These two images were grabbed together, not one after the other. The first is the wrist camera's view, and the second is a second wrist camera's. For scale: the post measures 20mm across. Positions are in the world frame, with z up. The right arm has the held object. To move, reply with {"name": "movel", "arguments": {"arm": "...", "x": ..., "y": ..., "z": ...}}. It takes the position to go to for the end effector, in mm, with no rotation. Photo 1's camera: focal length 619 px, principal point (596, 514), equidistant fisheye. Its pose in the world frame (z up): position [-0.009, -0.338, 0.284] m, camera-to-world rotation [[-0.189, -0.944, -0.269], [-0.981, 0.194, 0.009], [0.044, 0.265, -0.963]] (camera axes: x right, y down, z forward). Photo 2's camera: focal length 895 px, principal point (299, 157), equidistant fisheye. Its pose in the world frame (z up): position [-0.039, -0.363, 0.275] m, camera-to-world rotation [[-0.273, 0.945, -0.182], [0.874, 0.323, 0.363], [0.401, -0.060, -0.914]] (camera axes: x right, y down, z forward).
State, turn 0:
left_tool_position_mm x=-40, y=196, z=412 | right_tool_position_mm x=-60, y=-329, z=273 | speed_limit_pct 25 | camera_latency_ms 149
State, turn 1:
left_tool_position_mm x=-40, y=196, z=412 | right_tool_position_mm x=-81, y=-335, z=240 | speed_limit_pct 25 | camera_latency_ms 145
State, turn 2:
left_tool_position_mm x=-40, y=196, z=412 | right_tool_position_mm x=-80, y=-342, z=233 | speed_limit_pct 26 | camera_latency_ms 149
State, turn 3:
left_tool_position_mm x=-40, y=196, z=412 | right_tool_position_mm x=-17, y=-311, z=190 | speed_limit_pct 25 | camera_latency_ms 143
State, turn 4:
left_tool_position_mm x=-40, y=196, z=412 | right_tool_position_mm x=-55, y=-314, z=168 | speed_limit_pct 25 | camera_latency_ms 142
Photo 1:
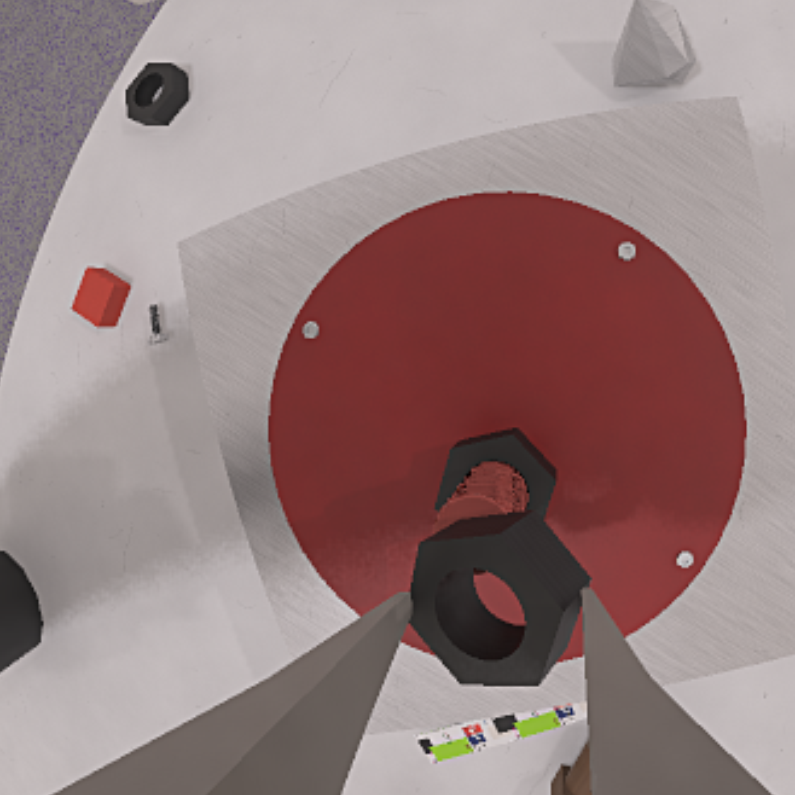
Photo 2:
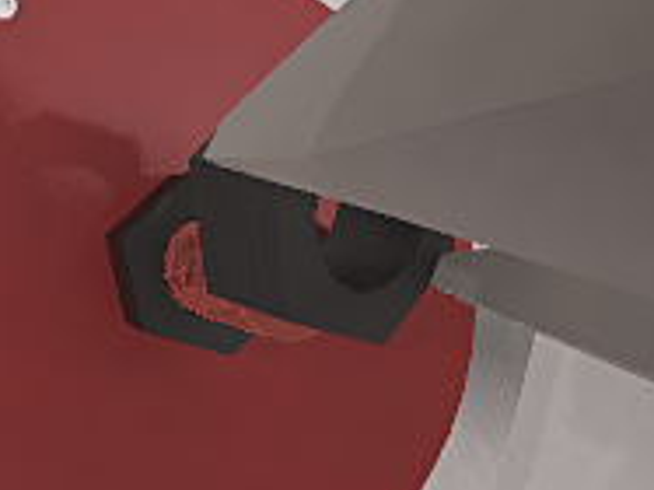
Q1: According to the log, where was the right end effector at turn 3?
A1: x=-17, y=-311, z=190
